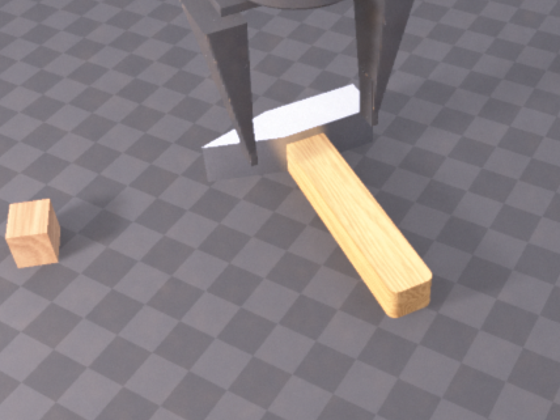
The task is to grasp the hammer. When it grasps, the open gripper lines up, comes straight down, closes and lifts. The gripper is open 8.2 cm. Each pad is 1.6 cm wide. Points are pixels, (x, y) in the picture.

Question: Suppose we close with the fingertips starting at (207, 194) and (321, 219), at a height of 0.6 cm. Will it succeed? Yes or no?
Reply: No
